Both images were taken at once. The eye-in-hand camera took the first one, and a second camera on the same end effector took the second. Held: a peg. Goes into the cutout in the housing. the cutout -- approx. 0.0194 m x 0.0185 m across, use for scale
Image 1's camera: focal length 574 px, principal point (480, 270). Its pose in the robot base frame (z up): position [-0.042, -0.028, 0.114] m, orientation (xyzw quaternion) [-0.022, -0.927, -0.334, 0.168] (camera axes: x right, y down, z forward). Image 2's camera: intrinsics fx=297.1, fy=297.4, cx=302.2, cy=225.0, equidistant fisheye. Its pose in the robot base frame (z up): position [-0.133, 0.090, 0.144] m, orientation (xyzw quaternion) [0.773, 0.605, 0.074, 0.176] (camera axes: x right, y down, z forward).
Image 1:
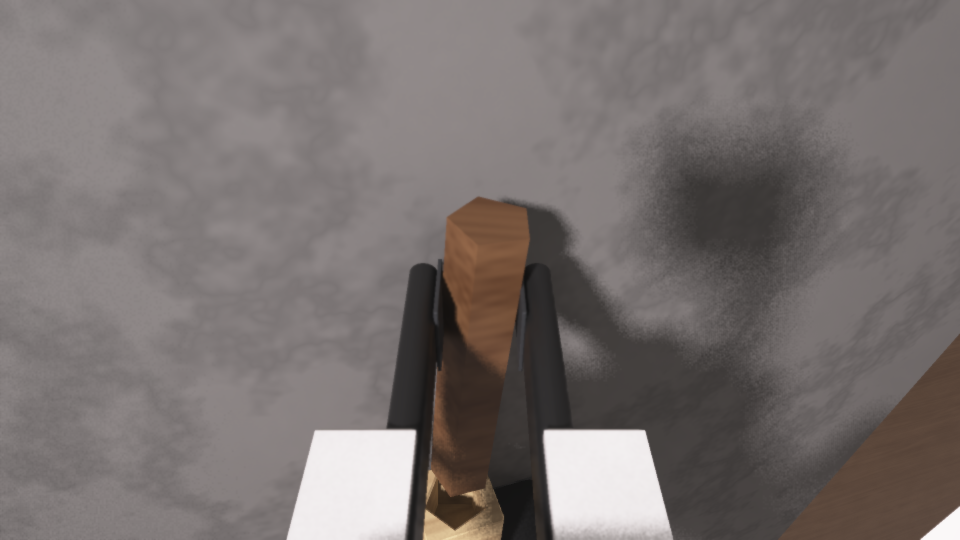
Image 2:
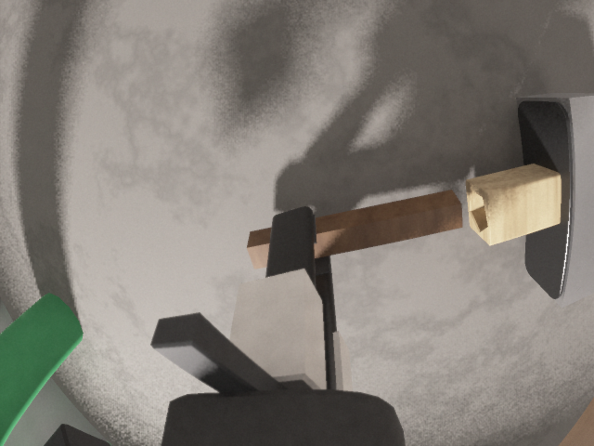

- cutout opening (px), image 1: (455, 497)
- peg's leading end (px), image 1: (460, 470)
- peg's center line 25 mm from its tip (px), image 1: (466, 423)
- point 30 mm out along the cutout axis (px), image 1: (457, 443)
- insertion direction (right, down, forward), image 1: [-0.04, 0.77, 0.64]
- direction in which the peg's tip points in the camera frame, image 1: [-0.09, 0.77, 0.63]
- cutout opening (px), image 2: (477, 211)
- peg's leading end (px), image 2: (455, 209)
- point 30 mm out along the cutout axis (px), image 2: (418, 226)
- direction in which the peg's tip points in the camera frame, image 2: [0.97, -0.20, -0.17]
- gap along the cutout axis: 10.2 mm
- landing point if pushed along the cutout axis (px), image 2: (474, 205)
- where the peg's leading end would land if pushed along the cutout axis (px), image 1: (460, 487)
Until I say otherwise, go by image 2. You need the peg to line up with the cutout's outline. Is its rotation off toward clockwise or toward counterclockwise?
It's off toward clockwise.
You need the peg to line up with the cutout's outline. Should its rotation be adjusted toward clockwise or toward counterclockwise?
It should be adjusted toward counterclockwise.
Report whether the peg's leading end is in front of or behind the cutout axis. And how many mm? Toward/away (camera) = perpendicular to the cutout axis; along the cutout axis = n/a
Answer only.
behind, 1.5 mm
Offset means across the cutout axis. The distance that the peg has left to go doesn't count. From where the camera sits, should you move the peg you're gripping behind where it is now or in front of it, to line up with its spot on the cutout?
In front
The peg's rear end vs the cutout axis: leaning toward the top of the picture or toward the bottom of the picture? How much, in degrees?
up, 2°
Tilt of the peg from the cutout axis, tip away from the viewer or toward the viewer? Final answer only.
away
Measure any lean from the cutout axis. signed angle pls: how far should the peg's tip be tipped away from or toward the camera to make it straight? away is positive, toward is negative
-2°
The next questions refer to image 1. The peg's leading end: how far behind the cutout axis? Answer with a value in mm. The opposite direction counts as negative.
3.4
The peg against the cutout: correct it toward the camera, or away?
toward the camera
